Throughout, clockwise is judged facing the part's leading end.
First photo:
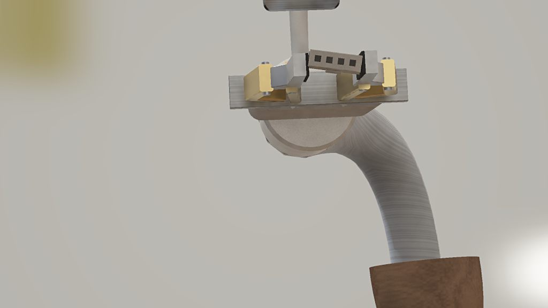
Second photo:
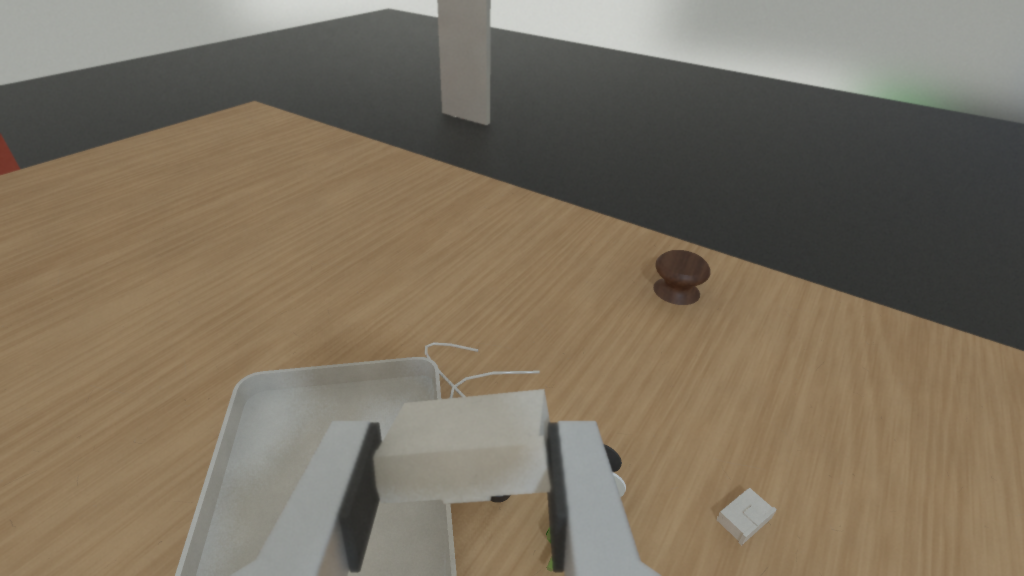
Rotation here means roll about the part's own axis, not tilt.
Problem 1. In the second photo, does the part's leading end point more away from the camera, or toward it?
Away
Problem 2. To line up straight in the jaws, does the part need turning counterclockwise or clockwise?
Counterclockwise
